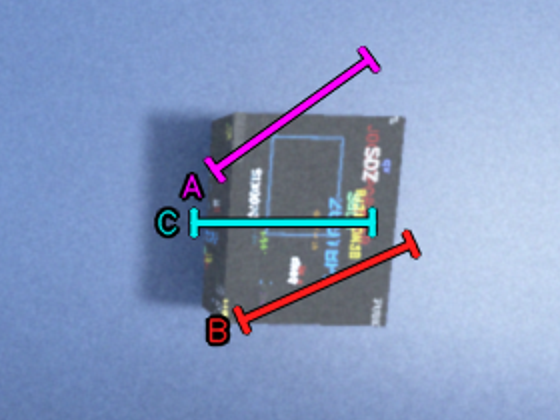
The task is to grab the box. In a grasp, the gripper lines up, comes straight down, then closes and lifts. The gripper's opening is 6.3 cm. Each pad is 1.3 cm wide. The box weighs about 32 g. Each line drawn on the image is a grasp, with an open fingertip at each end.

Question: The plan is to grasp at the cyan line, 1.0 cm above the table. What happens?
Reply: It's held firmly, and lifts cleanly.
